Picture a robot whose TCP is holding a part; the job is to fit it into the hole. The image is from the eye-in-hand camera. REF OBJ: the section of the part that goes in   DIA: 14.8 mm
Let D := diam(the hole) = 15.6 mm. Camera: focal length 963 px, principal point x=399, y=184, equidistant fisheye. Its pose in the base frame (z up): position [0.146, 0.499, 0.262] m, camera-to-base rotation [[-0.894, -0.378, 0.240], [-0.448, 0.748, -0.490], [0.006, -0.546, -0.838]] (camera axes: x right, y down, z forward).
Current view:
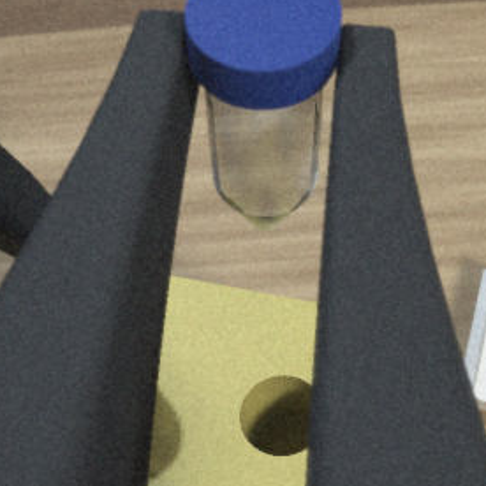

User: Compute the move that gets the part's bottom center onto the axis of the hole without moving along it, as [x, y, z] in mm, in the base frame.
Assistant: [-6.9, 15.4, 0.0]
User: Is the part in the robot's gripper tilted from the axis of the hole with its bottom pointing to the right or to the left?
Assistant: left
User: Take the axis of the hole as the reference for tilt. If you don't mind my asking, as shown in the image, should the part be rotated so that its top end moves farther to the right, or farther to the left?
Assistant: Its top end should move 5° farther to the left.
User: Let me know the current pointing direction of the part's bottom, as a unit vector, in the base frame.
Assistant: [0.09, 0.04, -1.00]
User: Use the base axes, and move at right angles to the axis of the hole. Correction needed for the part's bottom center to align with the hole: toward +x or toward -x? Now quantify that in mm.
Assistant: 6.9 mm -x
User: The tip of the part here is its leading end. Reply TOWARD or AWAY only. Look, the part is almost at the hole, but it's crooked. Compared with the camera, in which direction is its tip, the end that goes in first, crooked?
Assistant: AWAY
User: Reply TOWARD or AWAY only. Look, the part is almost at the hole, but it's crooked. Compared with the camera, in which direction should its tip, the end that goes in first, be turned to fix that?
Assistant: TOWARD
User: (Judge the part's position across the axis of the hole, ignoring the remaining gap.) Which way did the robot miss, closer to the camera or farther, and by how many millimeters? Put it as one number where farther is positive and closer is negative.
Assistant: +16.0 mm
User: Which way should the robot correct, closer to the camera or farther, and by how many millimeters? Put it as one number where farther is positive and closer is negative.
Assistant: -16.0 mm
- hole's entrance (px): x=282, y=415
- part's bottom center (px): x=266, y=220
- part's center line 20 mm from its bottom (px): x=264, y=143
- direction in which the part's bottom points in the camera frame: [-0.11, 0.54, 0.83]
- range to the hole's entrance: 17.5 cm
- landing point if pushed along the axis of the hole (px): x=290, y=330
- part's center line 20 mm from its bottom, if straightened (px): x=250, y=143
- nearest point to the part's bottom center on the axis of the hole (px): x=253, y=321
